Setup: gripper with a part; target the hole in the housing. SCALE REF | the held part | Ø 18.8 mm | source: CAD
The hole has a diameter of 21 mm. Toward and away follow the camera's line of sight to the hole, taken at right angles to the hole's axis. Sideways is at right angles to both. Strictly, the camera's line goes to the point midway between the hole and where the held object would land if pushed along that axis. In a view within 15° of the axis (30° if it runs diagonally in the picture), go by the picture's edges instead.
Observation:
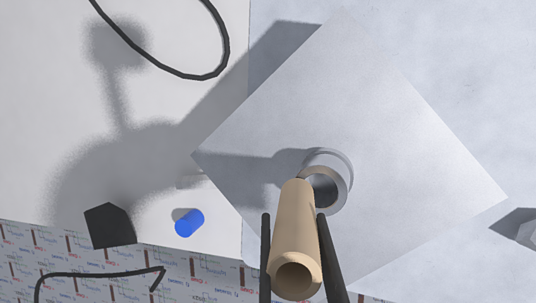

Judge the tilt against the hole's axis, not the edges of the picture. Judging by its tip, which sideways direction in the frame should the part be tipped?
Right
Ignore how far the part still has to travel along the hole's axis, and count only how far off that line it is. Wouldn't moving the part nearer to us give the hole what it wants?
Yes
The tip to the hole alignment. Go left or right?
right
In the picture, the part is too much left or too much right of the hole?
Too much left
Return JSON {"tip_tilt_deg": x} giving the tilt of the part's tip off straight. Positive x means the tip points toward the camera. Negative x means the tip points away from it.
{"tip_tilt_deg": -5}
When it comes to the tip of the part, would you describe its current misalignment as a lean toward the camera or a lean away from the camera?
Away
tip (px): [297, 193]
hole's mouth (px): [319, 191]
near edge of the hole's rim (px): [327, 176]
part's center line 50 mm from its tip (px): [295, 237]
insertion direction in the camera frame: [0.30, -0.23, 0.93]
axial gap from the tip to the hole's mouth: 3.4 mm
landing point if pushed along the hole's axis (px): [298, 191]
